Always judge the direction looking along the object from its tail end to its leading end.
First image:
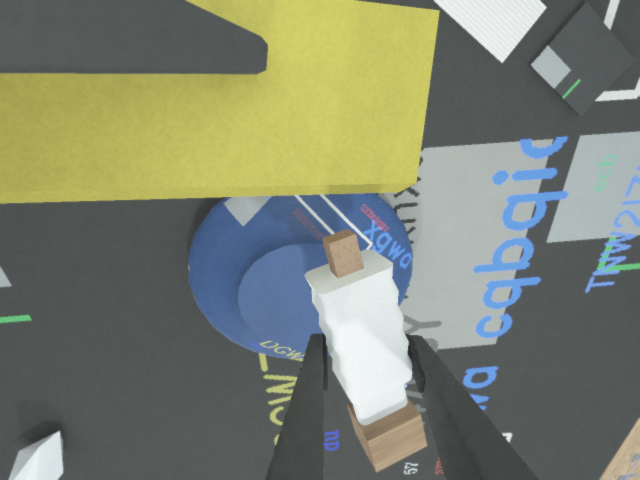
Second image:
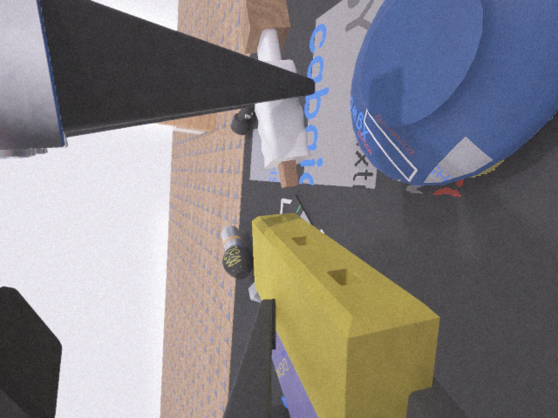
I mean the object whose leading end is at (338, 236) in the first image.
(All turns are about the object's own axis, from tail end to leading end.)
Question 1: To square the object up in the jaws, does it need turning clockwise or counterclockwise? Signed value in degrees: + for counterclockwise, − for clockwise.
19.4

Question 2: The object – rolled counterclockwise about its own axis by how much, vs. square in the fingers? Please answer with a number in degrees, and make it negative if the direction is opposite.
-19.4
